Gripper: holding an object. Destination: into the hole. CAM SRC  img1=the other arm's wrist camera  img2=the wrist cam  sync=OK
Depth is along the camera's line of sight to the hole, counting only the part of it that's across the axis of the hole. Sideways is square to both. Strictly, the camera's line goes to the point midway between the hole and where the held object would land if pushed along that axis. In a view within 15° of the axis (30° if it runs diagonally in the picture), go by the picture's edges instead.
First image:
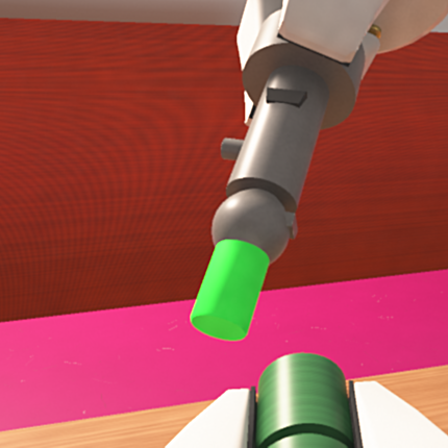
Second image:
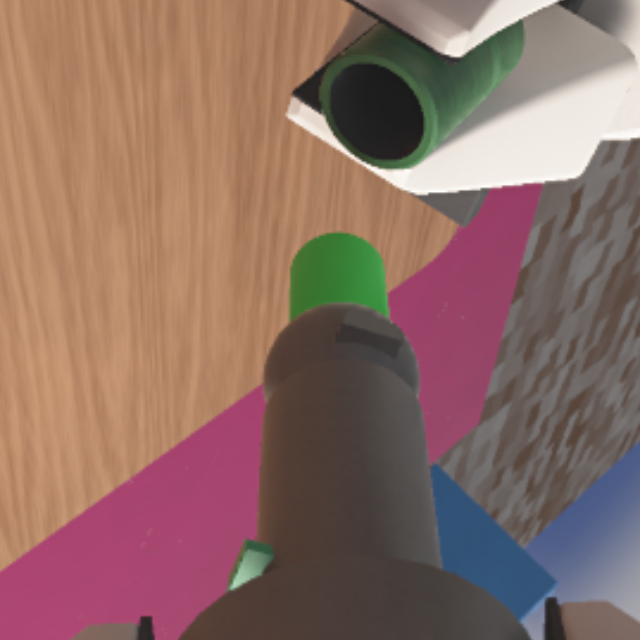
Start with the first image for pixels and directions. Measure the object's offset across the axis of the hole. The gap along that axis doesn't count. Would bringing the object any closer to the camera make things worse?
Yes
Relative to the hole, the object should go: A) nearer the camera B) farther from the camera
B
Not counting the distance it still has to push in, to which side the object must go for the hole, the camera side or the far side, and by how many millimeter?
To the far side, 3.7 mm.
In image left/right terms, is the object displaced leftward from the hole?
Yes
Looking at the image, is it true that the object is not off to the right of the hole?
Yes
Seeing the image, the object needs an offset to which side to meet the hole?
The right
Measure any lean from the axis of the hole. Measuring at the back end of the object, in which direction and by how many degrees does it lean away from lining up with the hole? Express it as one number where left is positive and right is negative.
-13°
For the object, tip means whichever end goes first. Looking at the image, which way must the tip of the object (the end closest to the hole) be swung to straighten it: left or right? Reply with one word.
right
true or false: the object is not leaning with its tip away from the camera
false
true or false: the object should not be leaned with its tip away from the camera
true
